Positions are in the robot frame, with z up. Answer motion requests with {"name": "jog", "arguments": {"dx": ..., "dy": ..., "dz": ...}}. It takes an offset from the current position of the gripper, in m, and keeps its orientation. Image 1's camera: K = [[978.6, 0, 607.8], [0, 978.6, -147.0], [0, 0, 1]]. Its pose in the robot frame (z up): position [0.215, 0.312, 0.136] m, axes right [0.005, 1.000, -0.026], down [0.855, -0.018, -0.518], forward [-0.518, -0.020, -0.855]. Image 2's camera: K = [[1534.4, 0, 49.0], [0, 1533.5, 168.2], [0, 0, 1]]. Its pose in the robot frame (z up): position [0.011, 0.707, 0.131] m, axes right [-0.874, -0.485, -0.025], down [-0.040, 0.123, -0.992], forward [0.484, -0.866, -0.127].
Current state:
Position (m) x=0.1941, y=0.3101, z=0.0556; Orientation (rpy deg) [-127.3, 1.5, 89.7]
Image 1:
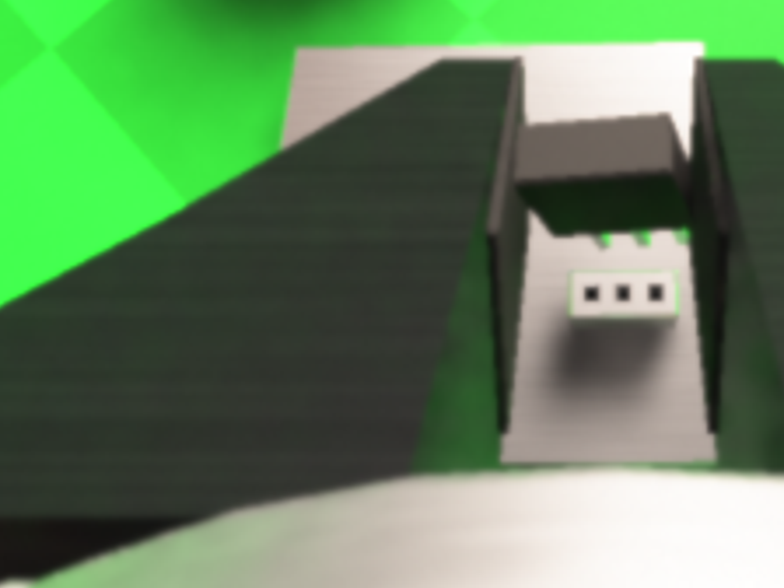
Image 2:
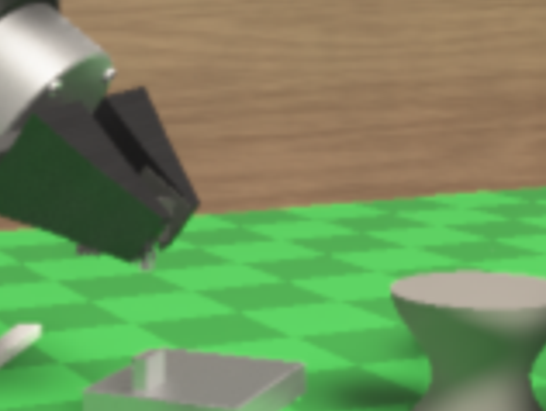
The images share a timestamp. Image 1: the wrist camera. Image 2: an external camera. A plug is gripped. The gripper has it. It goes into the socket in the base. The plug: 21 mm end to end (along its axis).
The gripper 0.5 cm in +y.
{"name": "jog", "arguments": {"dx": 0.0000, "dy": 0.0050, "dz": 0.0000}}
